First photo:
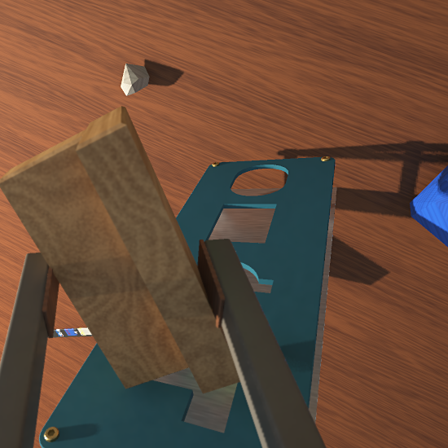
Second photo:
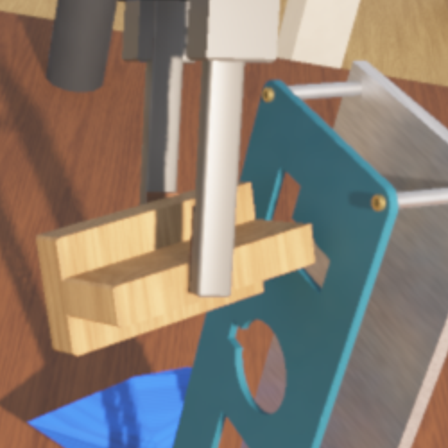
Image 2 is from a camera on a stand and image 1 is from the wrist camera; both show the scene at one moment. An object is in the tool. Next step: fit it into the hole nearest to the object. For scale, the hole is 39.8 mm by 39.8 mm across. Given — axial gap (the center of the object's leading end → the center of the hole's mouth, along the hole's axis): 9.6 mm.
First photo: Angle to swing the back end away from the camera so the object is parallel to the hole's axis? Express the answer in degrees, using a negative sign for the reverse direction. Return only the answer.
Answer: -7
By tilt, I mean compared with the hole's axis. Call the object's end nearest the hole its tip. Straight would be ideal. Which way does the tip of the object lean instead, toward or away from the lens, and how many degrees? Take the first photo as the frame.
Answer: Toward the lens, 7°
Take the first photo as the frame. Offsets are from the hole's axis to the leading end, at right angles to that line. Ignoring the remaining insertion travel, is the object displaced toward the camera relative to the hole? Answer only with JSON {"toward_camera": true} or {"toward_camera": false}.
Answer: {"toward_camera": true}
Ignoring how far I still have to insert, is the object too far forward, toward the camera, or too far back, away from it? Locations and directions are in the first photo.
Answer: It's too far forward.
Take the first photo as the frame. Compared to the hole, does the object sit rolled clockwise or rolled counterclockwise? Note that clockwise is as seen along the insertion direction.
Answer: Counterclockwise
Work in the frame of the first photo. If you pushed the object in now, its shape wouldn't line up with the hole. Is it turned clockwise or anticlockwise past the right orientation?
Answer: It's turned anticlockwise past it.
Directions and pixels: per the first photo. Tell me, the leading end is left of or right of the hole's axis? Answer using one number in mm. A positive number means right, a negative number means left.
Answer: -1.3
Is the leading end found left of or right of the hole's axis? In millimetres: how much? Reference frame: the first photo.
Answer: 1.3 mm left
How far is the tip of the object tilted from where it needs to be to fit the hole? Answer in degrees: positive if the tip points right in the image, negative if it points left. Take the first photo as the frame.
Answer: +13°
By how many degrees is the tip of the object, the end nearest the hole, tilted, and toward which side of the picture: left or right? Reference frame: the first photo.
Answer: 13° to the right
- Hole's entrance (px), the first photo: (182, 370)
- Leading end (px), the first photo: (176, 360)
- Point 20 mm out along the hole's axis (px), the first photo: (174, 332)
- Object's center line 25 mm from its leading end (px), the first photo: (147, 306)
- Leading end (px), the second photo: (272, 238)
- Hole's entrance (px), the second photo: (295, 244)
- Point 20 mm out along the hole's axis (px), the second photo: (243, 250)
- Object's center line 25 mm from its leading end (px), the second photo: (217, 255)
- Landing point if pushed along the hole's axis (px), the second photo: (297, 235)
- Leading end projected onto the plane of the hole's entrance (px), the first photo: (180, 378)
